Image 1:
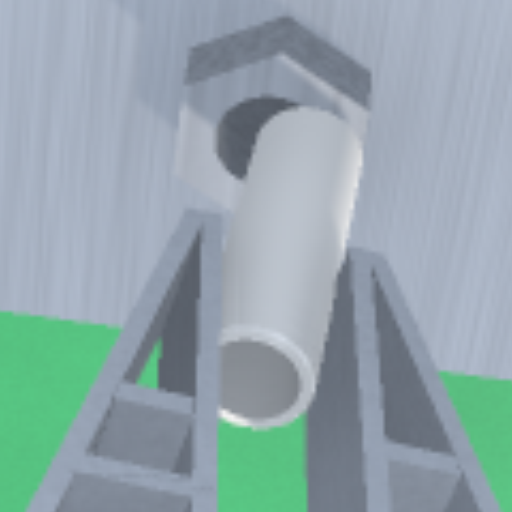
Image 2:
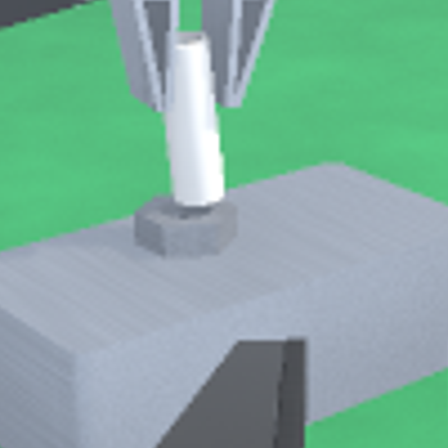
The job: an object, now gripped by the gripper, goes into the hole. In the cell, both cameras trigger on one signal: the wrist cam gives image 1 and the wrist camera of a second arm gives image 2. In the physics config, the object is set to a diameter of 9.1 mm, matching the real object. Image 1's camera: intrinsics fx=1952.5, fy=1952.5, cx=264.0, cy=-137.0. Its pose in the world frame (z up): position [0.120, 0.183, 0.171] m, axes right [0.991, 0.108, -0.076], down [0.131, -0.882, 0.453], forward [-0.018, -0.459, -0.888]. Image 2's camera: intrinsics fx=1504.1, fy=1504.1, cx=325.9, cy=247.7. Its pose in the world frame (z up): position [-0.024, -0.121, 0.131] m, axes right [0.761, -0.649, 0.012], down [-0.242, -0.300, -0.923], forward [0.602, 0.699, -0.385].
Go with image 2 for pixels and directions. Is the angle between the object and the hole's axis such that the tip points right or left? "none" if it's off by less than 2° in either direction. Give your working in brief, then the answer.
Tip at x=199, y=195
20 mm back along its center line: x=187, y=90
If it were straight, that would be at x=196, y=88
The difference has a component of 9.9 px left
At about 5.76 px/mm, that's 9.9 / 5.76 = 1.7 mm
Its tail end leans asin(1.7 / 20) = 5° that way, so its tip points right
Final answer: Right
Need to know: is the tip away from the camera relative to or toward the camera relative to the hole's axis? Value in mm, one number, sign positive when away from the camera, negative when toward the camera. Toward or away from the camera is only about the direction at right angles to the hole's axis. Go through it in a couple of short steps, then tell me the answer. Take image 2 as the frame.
Image 2: tip at x=199, y=195, hole at x=185, y=208
Image 1: tip at x=308, y=153, hole at x=269, y=143
Let g be the gap along the axis, d the offset away from image 2's camera, and s the offset to the right in image 2
s ≈ 2.4 mm
In image 2 it looks 2.3 mm out along the axis: 0.93 g + 0.36 d = 2.3
In image 1 it looks 0.4 mm out along the axis: 0.58 g - 0.66 d + 0.47 s = 0.4
Solving: g = 1.5 mm, d = 2.4 mm
Final answer: 2.4
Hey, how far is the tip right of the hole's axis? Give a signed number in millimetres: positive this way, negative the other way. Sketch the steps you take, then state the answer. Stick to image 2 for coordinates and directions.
Tip at x=199, y=195, hole at x=185, y=208
Gap along the axis ≈ 1.5 mm
Pushed straight in, it lands at x=199, y=203
Its miss has a component of 13.7 px right
Scale that way ≈ 5.6 px/mm
Offset = 13.7 / 5.6 = 2.4 mm
Final answer: 2.4
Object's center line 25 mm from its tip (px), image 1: x=261, y=342
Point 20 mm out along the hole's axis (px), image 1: x=250, y=295
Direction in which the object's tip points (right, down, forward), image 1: [0.16, -0.42, 0.89]
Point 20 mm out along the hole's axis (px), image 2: x=183, y=101
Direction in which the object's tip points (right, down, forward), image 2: [0.07, 0.91, 0.42]
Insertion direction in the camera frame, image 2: [-0.01, 0.92, 0.39]
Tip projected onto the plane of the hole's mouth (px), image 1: x=309, y=143
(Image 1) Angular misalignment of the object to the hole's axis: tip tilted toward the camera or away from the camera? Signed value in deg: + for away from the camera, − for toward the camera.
2
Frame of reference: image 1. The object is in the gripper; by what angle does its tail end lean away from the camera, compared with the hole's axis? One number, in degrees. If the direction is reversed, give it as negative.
-2
